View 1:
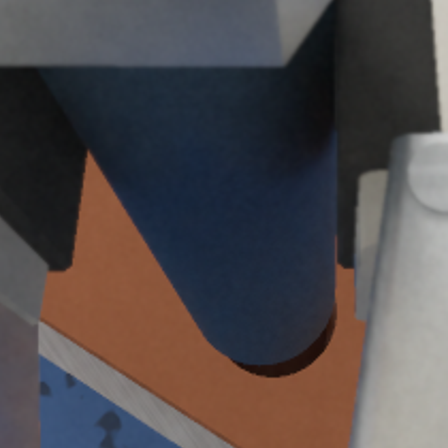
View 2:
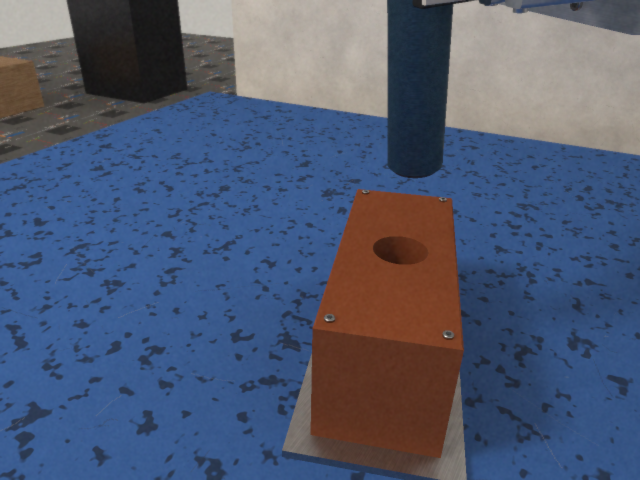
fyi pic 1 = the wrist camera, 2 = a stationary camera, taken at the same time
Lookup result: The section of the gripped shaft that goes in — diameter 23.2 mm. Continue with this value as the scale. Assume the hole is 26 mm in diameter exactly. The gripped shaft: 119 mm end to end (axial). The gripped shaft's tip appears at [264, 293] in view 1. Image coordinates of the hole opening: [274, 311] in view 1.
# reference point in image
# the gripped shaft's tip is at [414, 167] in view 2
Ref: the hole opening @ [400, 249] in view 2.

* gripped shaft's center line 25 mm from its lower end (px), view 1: [251, 247]
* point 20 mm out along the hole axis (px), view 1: [272, 299]
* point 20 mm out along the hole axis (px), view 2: [404, 211]
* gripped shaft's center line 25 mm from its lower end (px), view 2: [416, 111]
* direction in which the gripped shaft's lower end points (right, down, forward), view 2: [0.08, 0.82, 0.57]
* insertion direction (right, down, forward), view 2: [-0.02, 0.87, 0.50]
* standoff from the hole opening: 41.3 mm
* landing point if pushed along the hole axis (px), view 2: [404, 250]
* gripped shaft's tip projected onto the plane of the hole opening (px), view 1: [269, 319]

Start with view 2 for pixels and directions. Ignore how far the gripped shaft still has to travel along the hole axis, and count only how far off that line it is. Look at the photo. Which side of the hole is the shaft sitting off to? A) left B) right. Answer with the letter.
B

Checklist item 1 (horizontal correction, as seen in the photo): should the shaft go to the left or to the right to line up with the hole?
Left

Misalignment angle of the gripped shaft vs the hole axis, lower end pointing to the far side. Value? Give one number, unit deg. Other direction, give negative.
6.0

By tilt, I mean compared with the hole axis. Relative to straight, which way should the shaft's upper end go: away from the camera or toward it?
Its upper end should go away from the camera.
